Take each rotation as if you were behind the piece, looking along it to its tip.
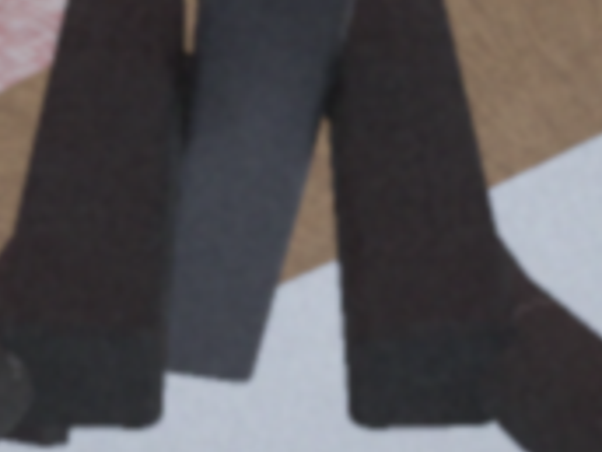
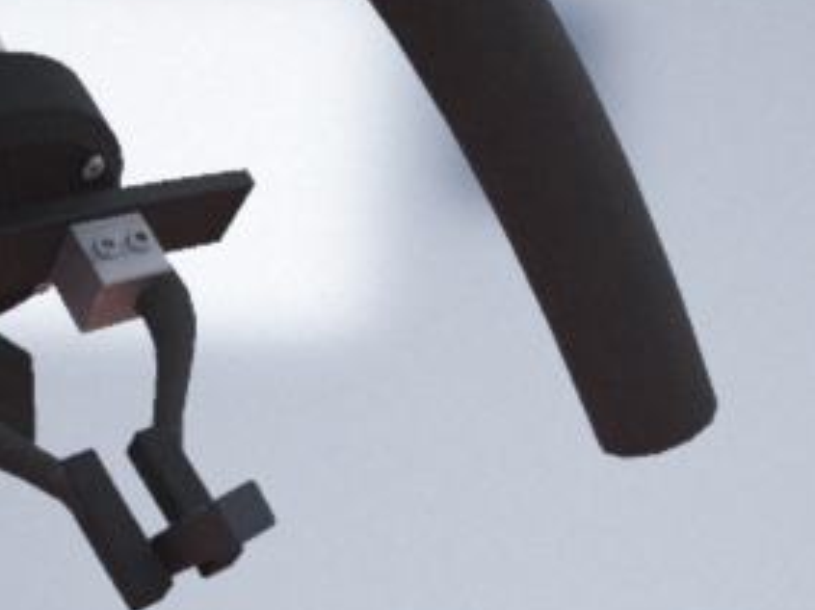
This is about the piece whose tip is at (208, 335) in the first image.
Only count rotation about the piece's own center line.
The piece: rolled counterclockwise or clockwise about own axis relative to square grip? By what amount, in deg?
6° clockwise
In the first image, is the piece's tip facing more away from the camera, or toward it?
away
